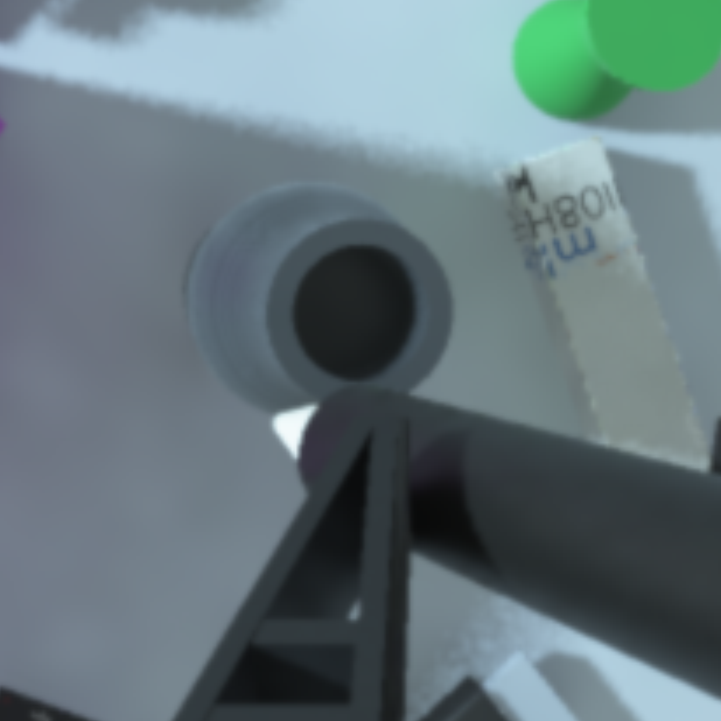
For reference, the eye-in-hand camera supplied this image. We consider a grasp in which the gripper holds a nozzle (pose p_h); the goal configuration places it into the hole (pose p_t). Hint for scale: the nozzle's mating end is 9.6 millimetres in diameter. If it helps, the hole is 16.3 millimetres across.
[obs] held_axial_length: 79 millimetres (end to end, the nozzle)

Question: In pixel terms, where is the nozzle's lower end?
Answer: [282, 423]
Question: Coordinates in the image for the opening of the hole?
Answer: [361, 312]
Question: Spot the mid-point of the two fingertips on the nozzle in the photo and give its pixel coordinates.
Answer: [558, 484]
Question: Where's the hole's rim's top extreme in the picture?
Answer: [361, 244]
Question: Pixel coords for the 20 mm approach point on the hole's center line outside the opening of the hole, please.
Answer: [389, 319]
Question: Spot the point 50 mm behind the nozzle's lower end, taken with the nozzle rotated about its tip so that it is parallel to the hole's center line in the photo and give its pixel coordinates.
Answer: [349, 515]
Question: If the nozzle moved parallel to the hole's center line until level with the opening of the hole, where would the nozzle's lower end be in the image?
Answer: [270, 405]
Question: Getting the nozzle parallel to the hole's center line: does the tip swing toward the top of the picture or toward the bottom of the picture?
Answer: Down
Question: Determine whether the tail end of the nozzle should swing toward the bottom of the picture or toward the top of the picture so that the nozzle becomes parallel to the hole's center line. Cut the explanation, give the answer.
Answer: Up
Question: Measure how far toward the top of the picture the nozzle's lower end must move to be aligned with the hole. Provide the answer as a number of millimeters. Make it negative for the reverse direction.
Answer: 10.6
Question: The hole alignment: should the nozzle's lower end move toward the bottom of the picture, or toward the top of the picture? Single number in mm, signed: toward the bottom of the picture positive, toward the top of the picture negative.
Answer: -10.6
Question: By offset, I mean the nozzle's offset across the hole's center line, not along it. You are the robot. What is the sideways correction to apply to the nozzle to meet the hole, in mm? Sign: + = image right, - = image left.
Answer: +10.6 mm
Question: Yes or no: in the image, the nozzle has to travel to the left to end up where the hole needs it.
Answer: No
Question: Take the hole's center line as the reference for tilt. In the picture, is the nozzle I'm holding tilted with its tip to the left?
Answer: Yes
